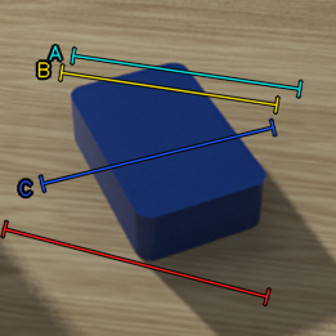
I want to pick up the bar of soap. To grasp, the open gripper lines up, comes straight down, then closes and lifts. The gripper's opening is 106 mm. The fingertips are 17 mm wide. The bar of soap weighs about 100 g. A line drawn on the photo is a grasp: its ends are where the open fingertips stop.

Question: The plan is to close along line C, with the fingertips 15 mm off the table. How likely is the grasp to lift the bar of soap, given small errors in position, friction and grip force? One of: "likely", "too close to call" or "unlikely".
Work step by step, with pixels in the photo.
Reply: Open fingertips: (42, 183) and (273, 127)
Way in: clear.
The fingers overlap it by 11 mm from their tips.
Width at the pads: 57 mm
Once gripped, the pads press on it head-on.
Weight: about 100 g
Center of mass: (163, 154), 2 mm horizontally from the middle of where it's gripped
The pads can hold that.
Answer: likely
